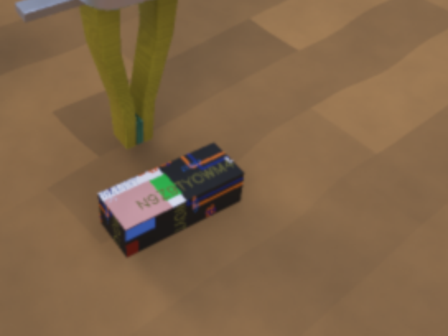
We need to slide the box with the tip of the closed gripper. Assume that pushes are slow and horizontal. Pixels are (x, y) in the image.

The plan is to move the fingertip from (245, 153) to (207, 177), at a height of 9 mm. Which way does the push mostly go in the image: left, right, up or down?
left

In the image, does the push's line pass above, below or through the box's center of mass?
Through it

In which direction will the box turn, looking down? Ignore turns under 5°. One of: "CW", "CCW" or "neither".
neither
